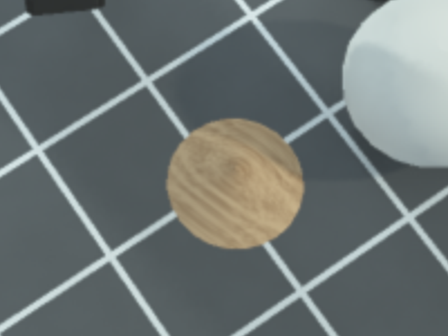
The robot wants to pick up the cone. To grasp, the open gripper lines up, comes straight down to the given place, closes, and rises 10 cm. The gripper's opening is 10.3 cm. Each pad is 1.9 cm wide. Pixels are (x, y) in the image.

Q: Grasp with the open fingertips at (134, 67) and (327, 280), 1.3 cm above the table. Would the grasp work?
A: No
